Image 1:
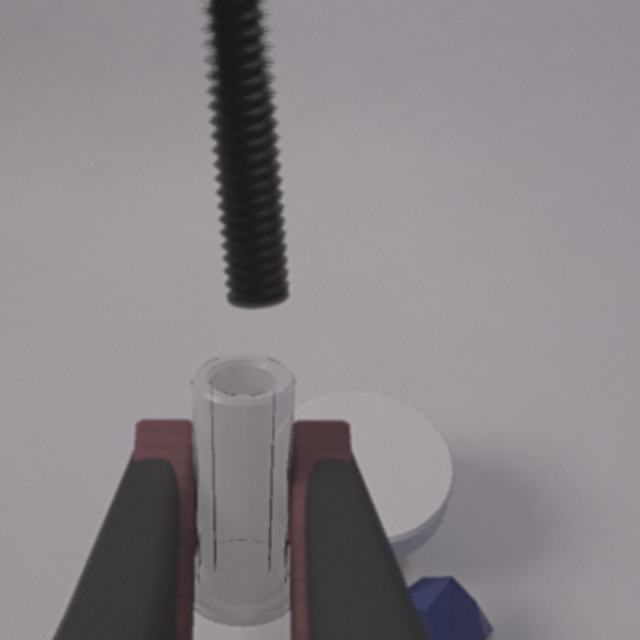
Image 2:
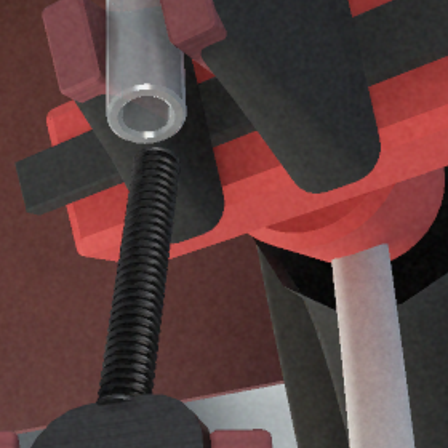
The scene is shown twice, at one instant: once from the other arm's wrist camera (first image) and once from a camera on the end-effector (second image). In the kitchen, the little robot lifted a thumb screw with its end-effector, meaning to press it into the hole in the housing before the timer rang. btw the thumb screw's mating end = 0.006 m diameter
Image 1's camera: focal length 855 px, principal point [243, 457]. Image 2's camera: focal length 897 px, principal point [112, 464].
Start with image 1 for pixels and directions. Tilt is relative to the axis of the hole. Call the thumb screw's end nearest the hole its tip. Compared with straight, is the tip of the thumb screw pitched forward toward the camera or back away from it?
The tip is pitched forward toward the camera.

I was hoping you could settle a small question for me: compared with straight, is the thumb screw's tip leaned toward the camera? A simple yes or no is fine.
Yes

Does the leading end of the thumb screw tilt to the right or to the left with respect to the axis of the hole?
Right

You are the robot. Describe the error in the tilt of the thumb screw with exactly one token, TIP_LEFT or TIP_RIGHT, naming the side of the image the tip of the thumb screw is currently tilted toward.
TIP_RIGHT

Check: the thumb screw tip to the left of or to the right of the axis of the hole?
Right

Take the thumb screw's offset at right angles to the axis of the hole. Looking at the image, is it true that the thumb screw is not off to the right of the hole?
No

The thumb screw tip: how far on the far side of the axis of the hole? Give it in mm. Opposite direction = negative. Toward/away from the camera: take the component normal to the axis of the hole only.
0
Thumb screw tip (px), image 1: [258, 299]
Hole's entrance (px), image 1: [243, 376]
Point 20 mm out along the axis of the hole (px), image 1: [244, 165]
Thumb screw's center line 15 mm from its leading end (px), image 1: [244, 126]
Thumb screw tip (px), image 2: [156, 162]
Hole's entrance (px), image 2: [146, 117]
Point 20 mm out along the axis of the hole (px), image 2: [149, 248]
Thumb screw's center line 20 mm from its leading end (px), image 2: [138, 296]
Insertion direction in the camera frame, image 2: [0.00, -0.92, 0.38]
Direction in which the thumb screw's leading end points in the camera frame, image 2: [0.12, -0.90, 0.41]
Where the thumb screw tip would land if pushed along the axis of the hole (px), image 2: [155, 112]
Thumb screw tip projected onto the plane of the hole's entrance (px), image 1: [257, 375]

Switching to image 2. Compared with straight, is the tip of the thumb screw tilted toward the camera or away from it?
The tip is tilted 2° away from the camera.

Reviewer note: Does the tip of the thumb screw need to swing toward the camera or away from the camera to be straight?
The tip needs to swing 2° toward the camera.
